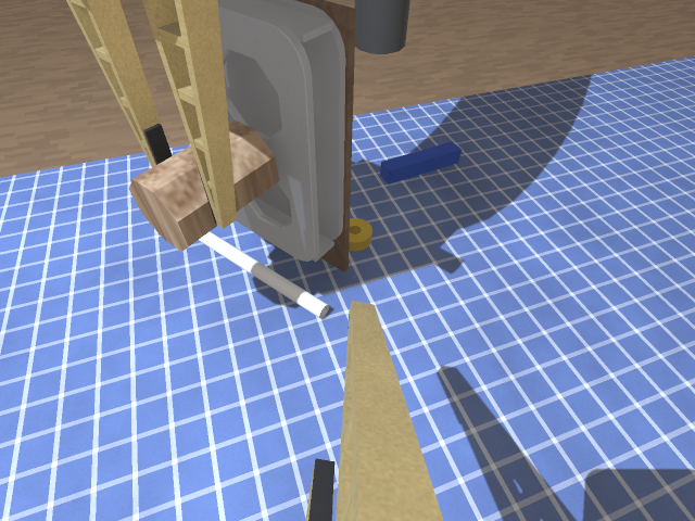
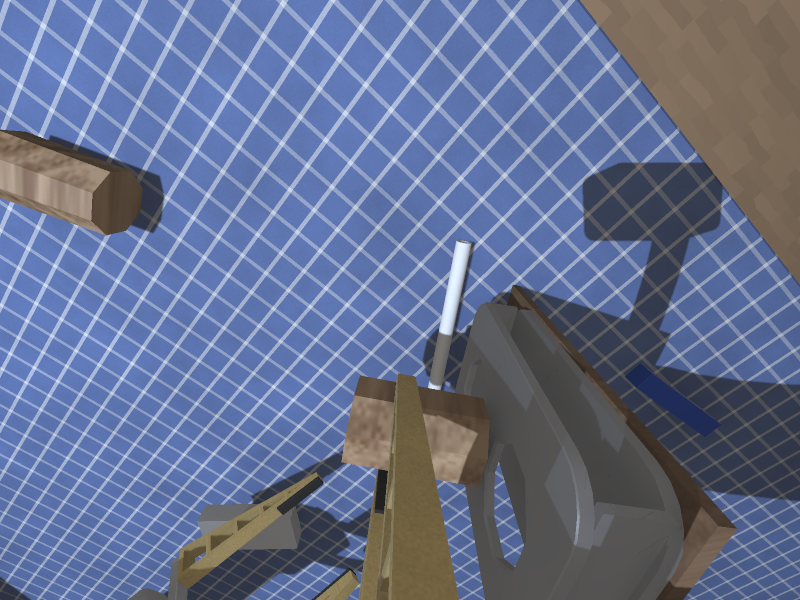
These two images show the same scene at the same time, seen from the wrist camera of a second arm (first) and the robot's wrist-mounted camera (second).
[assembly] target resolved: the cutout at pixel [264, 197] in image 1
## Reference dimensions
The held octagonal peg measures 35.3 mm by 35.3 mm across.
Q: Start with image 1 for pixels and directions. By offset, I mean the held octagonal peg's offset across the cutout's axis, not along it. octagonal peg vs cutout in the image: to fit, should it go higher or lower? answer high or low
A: low

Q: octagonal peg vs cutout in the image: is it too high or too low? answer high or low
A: high

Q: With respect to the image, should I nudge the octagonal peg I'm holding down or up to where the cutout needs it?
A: down

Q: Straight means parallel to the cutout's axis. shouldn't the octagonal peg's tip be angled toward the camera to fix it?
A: no

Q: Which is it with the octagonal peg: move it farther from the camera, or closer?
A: Move it farther from the camera, 21.5 mm.

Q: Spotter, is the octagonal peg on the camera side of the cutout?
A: Yes
